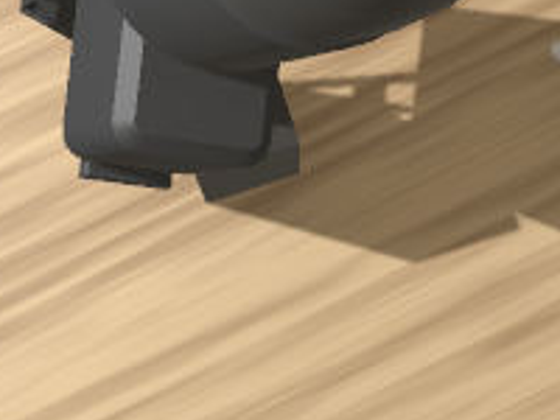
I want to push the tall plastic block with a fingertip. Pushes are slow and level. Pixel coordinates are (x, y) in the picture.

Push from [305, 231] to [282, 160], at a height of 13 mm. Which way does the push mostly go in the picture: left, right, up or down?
up

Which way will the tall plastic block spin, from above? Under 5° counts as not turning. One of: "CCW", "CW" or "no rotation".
CCW
